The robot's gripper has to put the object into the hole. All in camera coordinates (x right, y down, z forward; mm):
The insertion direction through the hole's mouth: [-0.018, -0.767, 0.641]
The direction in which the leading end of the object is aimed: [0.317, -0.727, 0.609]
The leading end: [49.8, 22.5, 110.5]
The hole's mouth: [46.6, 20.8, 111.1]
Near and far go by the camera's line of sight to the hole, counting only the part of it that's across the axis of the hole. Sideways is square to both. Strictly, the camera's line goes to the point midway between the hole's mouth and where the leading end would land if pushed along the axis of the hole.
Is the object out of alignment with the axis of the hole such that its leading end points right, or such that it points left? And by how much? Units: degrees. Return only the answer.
Right, 17°

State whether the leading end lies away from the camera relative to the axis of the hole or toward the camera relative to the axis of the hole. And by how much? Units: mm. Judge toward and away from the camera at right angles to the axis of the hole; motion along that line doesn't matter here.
Away, 2.1 mm

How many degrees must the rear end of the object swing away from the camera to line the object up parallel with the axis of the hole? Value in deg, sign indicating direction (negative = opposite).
9

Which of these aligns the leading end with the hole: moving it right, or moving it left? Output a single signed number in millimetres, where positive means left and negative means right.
2.5
